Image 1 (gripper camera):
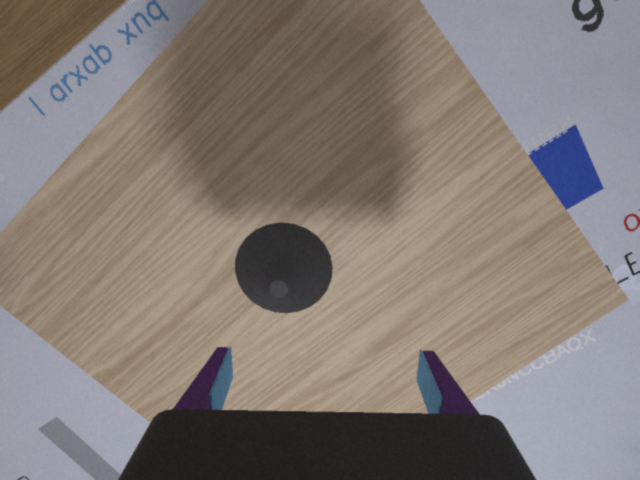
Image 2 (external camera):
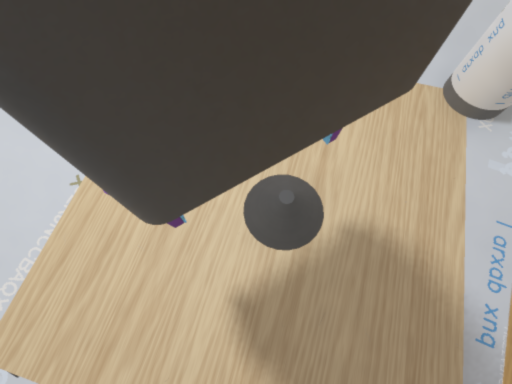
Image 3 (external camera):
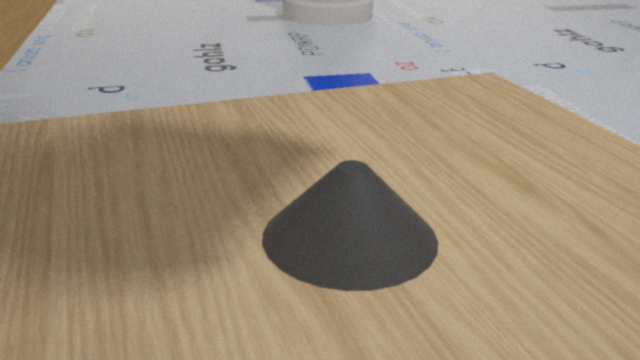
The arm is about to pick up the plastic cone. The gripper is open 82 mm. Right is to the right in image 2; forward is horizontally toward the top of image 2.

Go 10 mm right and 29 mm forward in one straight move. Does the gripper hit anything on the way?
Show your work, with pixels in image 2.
Path of the gripper's tip: (252, 169) to (270, 122)
Height above the table: 107 mm to 107 mm
Nothing is in the way.
Answer: No.
